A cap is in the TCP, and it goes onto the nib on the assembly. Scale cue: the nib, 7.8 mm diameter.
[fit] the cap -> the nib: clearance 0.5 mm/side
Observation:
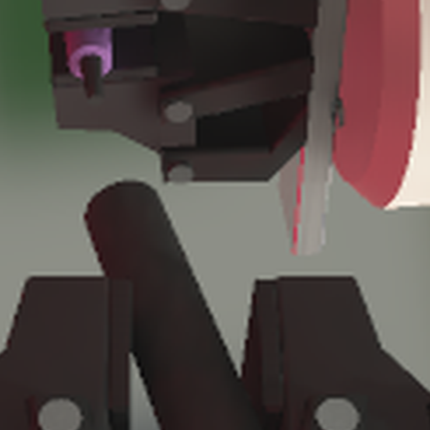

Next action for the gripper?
Tilt the cap's back end 10 degrees to the left and 6 degrees away from the viewer, pivoting on its leading end. Move the cap 1.9 mm to the left. Then push it straight on.
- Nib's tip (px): [95, 101]
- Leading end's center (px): [122, 210]
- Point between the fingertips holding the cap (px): [189, 325]
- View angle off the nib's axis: 42 degrees
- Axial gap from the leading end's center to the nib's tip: 23.1 mm
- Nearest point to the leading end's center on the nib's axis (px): [108, 210]
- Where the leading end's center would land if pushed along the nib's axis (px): [107, 101]
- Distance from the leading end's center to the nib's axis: 1.9 mm
